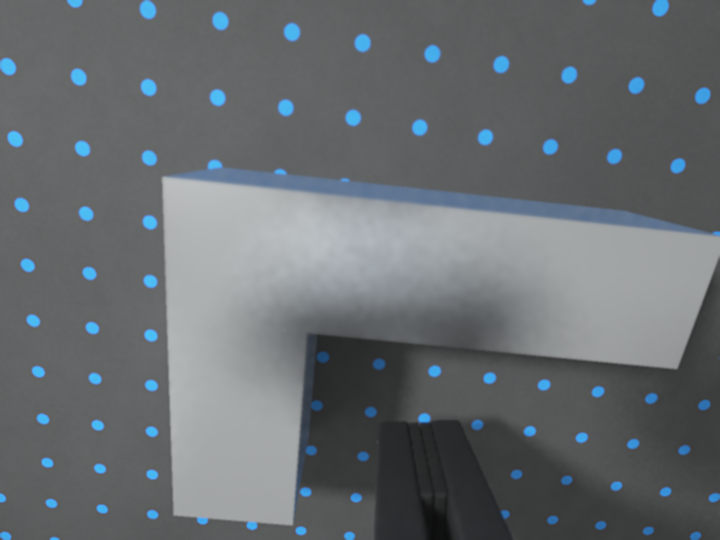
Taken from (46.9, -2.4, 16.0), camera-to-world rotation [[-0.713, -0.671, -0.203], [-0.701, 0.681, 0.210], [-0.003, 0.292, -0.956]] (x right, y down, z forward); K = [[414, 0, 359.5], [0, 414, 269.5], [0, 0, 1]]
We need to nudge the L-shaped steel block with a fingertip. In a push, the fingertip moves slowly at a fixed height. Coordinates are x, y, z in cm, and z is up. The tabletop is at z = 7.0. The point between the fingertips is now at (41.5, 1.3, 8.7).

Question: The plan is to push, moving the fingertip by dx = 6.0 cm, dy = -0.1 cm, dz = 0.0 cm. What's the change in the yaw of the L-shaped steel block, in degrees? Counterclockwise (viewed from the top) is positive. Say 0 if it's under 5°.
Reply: -37
